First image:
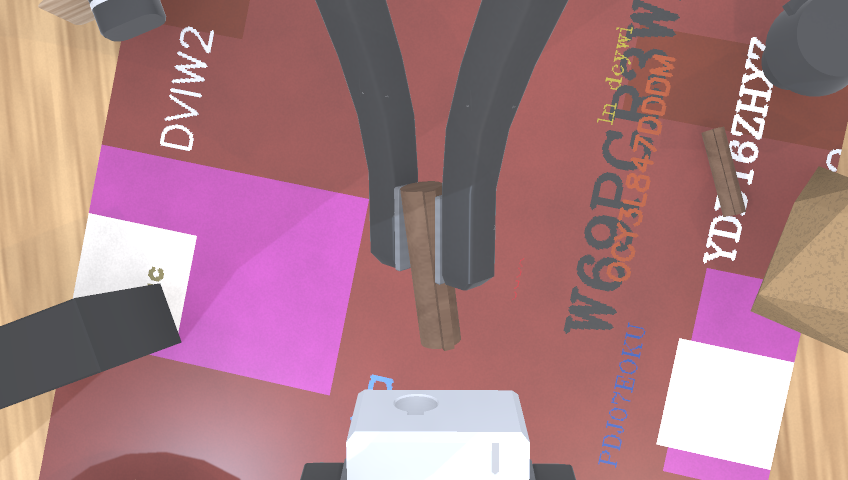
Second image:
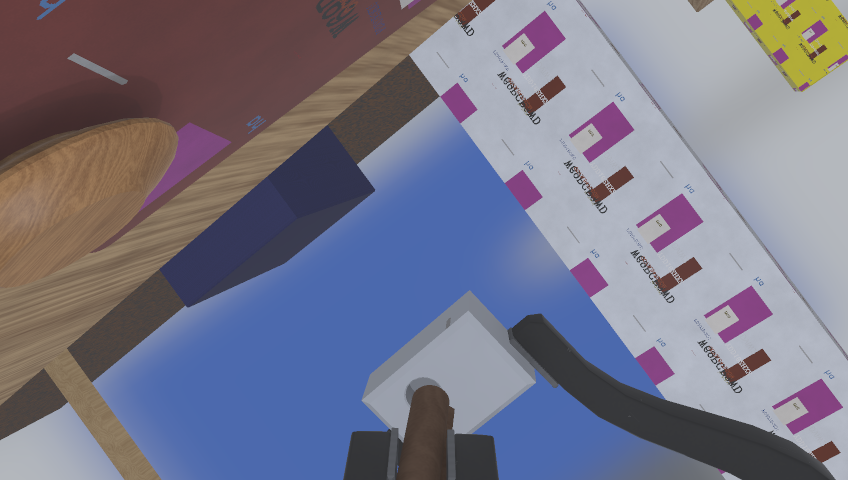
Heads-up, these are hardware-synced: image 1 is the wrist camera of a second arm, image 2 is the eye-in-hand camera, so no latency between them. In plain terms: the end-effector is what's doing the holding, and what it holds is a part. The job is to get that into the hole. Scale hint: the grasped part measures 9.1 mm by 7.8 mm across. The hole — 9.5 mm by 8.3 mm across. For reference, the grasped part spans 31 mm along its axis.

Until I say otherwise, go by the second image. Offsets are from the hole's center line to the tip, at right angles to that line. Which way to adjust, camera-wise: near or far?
Far.

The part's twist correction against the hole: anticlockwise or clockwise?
The twist correction is clockwise.

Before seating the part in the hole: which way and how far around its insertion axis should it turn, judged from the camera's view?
clockwise 18°

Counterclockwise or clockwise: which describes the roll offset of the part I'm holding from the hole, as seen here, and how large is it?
Counterclockwise, 18°.

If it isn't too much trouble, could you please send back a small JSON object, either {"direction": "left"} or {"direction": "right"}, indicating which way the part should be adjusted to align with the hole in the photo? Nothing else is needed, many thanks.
{"direction": "left"}

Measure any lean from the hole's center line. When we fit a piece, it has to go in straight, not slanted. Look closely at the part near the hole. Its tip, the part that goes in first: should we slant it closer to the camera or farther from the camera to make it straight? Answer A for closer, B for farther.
B

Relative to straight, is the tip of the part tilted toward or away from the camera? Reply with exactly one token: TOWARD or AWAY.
TOWARD

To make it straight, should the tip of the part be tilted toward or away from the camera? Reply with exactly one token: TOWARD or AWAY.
AWAY
